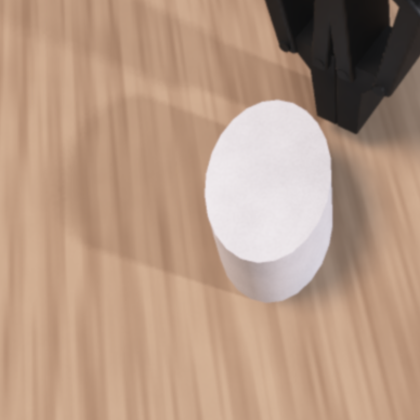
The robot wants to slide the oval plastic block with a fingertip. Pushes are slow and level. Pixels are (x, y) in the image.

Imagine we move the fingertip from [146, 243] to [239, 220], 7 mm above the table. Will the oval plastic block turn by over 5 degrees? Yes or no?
No
